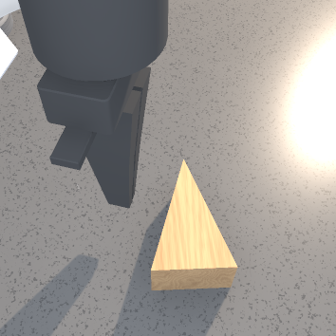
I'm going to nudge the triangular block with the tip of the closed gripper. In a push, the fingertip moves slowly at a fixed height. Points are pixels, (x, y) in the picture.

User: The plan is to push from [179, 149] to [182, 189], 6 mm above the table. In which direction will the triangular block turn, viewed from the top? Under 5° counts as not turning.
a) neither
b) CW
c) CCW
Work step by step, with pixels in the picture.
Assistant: In the picture, it goes mostly down.
The center of mass is at [189, 239]. Projected to the push's height, it's at [188, 247].
The push's line passes through the center of mass.
Pushing down, through the center of mass, slides it with almost no turn.
Answer: a
